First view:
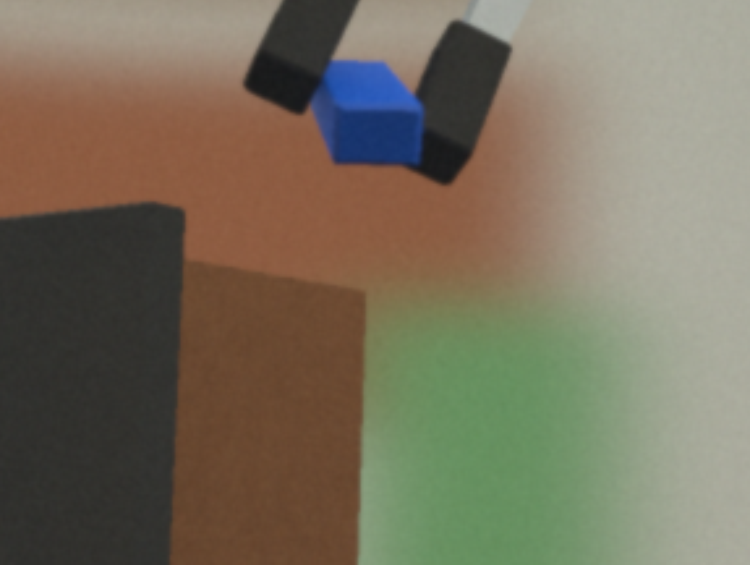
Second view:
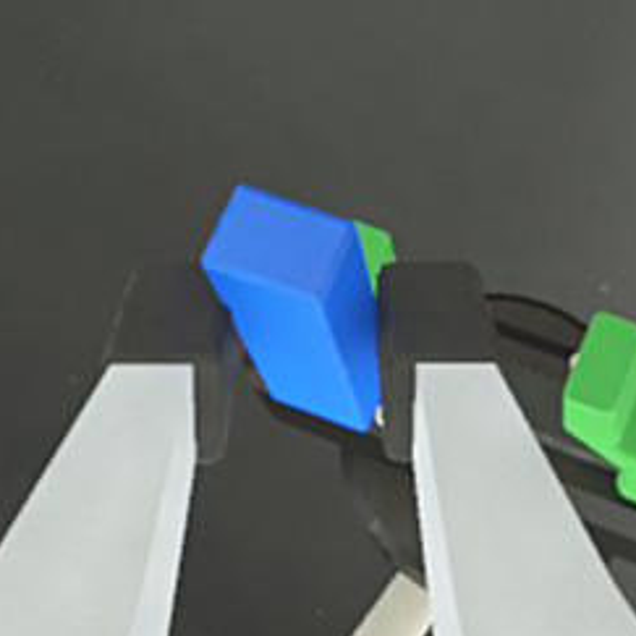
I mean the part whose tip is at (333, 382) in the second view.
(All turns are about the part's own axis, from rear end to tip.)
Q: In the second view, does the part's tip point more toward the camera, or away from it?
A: away

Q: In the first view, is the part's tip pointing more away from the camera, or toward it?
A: toward

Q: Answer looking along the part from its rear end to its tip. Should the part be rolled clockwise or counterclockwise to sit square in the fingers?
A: counterclockwise

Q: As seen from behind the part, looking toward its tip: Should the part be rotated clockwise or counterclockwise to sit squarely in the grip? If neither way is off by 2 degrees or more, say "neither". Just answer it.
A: counterclockwise

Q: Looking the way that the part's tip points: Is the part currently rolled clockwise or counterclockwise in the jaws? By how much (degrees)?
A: 23.5 degrees clockwise
